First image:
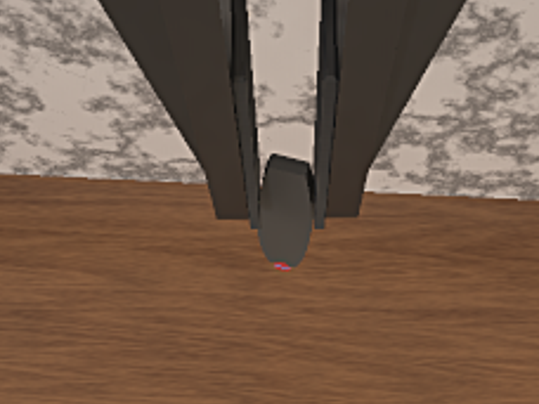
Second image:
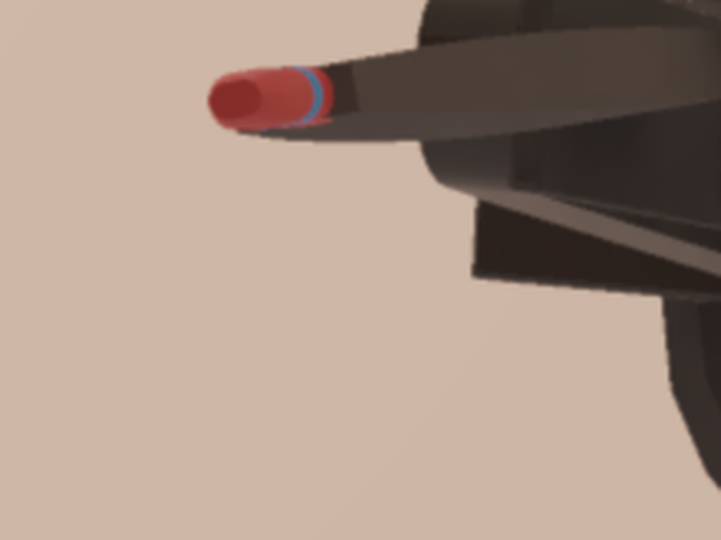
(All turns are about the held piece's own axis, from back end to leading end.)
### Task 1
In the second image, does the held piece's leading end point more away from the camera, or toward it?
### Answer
toward
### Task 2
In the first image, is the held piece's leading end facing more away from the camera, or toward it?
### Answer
away
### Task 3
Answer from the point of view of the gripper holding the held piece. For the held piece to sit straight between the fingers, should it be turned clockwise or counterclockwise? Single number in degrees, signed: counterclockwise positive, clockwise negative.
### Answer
13.3
